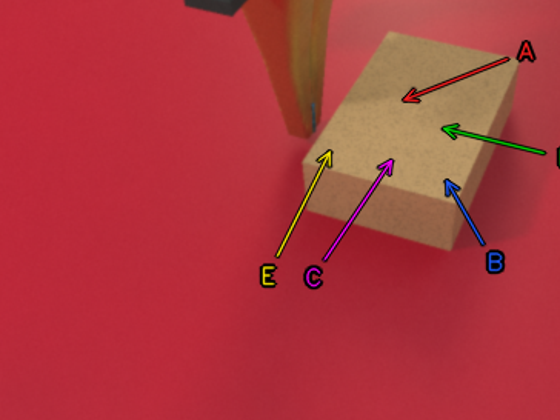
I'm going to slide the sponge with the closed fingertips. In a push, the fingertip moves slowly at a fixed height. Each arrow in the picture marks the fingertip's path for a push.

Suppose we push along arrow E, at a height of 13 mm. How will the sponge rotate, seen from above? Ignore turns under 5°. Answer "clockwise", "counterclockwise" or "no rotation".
clockwise
